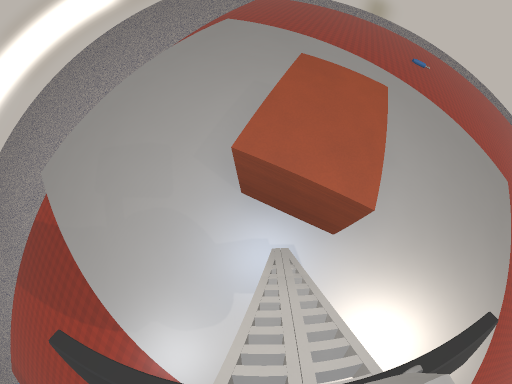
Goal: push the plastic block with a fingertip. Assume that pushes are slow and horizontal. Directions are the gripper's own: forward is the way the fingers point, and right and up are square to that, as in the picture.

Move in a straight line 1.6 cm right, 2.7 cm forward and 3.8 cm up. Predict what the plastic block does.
It slides along with almost no turn.
